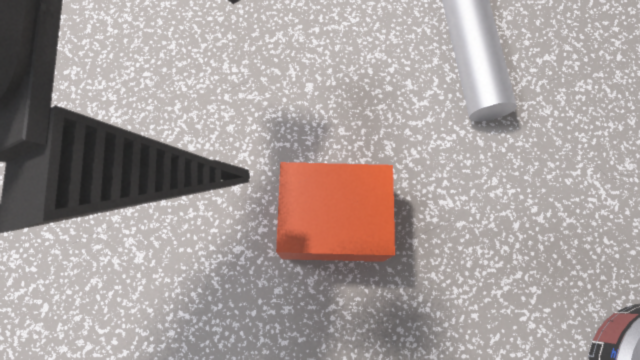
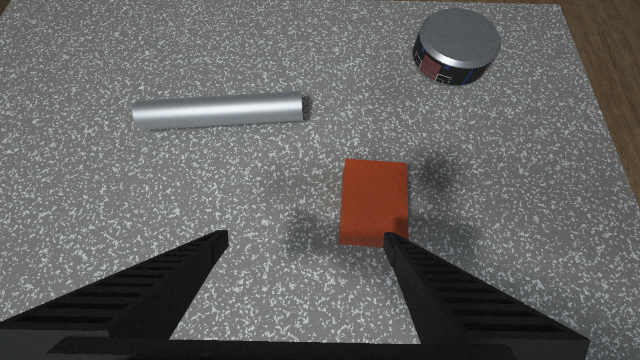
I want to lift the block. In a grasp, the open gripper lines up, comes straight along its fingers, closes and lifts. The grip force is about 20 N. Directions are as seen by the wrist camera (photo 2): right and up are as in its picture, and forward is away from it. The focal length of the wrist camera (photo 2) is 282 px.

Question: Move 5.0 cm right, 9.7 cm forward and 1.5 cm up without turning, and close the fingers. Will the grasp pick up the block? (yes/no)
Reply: yes

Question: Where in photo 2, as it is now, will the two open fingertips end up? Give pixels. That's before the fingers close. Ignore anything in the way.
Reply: (319, 199) and (415, 200)
